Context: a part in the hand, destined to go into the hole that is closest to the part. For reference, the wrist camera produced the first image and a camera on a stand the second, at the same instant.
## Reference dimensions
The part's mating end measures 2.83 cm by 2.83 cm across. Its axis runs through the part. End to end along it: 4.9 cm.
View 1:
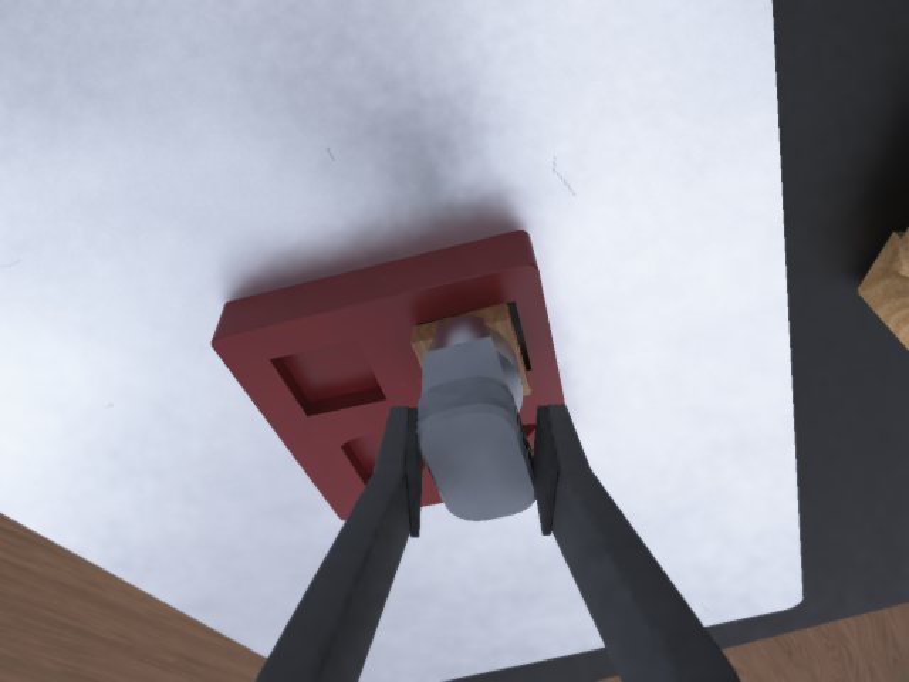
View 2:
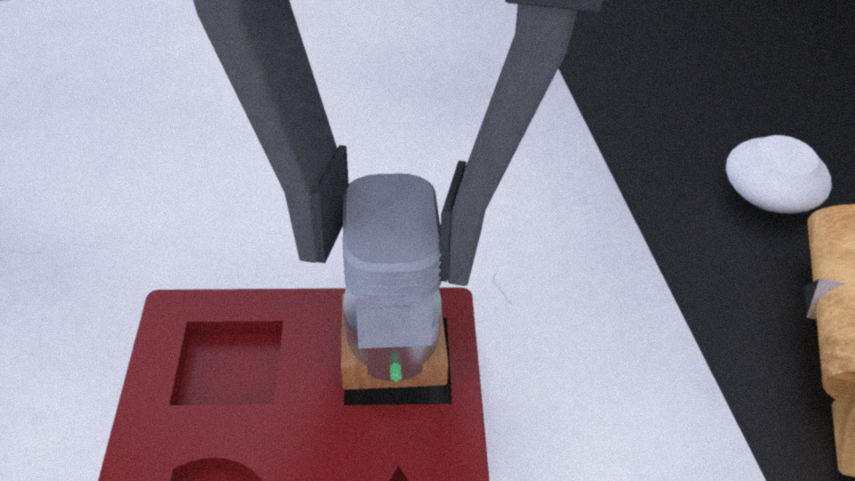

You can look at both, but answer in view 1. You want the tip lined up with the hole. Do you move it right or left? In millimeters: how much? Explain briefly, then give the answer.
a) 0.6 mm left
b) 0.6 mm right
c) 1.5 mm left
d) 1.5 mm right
Tip at [472, 350], hole at [476, 348]
Gap along the axis ≈ 2.0 mm
Pushed straight in, it lands at [471, 345]
Its miss has a component of 4.8 px left
Scale that way ≈ 3.25 px/mm
Offset = 4.8 / 3.25 = 1.5 mm
Answer: d
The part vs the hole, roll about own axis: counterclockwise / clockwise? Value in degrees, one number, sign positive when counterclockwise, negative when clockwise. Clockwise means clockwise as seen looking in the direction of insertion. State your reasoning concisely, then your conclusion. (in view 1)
Across its tip, its midline runs from [430, 360] to [514, 339]
Matched to the hole, that would run from [429, 359] to [515, 340]
So it's rolled about 2° counterclockwise
Answer: 2
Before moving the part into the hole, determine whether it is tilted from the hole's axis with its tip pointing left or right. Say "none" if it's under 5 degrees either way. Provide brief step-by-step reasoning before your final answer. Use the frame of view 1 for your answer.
Tip at [472, 350]
30 mm back along its center line: [476, 417]
If it were straight, that would be at [480, 427]
The difference has a component of 3.1 px left
At about 3.76 px/mm, that's 3.1 / 3.76 = 0.8 mm
Its tail end leans asin(0.8 / 30) = 2° that way, so its tip points right
Answer: none
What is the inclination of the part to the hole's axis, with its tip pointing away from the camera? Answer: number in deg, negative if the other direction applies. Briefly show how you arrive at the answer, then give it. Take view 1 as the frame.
Tip at [472, 350]
30 mm back along its center line: [476, 417]
If it were straight, that would be at [480, 427]
The difference has a component of 9.7 px closer to the camera
At about 2.4 px/mm, that's 9.7 / 2.4 = 4.0 mm
Its tail end leans asin(4.0 / 30) = 8° that way, so its tip points farther from the camera
Answer: 8
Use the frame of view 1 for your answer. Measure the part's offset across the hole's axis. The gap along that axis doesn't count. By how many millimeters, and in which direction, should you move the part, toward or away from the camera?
1.3 mm away from the camera
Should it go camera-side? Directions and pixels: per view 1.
No.
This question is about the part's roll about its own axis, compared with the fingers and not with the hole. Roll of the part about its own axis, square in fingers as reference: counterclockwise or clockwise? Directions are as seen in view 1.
counterclockwise
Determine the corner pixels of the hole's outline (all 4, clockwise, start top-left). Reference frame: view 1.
[416, 323], [515, 301], [531, 370], [442, 389]
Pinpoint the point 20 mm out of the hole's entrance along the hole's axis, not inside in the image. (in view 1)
[482, 396]
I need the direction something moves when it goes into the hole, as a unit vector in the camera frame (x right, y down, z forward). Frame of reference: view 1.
[-0.05, -0.68, 0.73]
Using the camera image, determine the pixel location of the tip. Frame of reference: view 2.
[393, 350]
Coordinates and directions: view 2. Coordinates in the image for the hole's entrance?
[397, 359]
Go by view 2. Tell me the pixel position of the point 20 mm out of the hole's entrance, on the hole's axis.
[397, 316]
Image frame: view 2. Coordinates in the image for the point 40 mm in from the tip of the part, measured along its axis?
[391, 243]
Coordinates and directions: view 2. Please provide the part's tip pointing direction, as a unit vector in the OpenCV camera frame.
[-0.02, 0.77, 0.63]
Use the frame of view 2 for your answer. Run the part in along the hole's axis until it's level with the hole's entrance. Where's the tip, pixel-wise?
[393, 355]
